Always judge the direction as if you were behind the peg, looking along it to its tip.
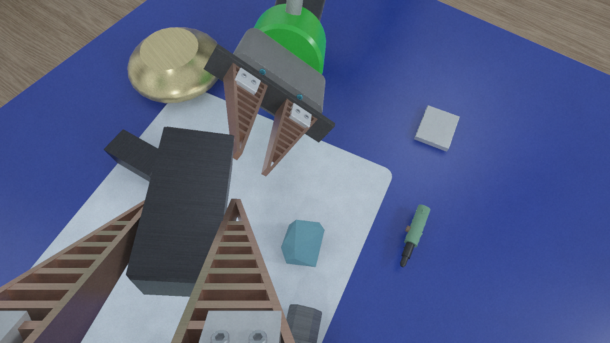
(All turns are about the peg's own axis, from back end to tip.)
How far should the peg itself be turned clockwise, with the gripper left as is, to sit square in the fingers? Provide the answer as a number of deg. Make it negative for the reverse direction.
-12

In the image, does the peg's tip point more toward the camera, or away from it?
away

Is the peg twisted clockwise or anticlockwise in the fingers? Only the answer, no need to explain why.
clockwise
